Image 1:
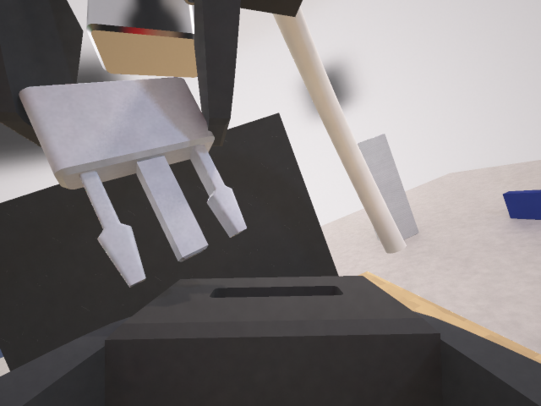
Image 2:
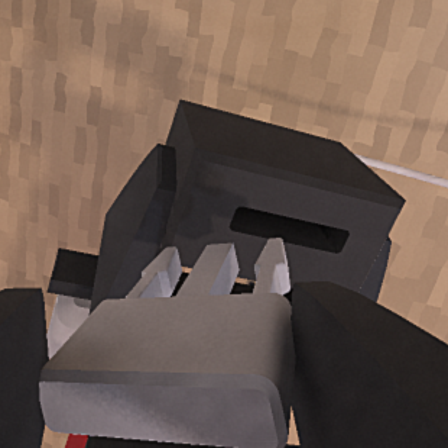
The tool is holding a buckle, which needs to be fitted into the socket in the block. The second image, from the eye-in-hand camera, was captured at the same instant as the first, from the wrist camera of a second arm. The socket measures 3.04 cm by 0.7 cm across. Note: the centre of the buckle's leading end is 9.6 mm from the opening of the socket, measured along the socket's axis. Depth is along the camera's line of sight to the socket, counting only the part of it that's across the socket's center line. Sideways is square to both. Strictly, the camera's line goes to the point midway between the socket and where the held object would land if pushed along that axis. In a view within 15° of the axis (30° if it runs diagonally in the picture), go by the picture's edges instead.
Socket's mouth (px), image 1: (276, 291)
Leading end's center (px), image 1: (193, 255)
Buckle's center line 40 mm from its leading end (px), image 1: (119, 102)
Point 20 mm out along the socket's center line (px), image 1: (274, 206)
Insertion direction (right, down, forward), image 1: [0.02, 1.00, -0.03]
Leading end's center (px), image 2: (223, 256)
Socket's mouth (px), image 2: (290, 230)
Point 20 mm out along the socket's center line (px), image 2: (325, 291)
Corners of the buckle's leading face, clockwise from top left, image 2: (164, 247), (281, 237), (288, 265), (170, 273)
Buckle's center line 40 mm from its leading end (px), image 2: (154, 395)
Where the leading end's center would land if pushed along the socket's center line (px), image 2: (215, 229)
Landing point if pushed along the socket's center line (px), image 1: (194, 299)
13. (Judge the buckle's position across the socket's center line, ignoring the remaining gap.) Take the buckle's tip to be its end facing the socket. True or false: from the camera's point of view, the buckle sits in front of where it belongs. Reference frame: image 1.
True
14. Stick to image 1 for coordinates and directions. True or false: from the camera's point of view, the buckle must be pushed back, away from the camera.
True
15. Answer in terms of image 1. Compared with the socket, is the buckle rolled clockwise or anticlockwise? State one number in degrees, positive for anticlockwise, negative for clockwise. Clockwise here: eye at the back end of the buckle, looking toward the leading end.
+32
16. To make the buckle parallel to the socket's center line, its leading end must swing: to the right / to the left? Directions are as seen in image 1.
Left
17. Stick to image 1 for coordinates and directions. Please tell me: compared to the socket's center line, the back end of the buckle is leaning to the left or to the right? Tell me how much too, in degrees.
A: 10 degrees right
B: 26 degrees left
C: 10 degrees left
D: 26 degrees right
B
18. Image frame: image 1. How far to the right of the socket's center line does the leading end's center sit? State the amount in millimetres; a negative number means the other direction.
-18.4
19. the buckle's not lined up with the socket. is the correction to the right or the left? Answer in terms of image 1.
to the right
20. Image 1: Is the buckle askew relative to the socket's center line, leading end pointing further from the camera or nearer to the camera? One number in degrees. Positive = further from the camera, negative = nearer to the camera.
-8
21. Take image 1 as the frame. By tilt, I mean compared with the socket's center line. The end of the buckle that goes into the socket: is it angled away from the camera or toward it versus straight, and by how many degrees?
Toward the camera, 8°
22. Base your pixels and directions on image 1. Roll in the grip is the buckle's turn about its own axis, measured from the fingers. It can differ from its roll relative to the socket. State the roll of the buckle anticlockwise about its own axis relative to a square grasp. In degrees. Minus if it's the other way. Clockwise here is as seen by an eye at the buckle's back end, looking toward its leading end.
+13
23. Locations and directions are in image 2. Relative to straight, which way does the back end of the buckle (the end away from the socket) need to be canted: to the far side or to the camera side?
Far side
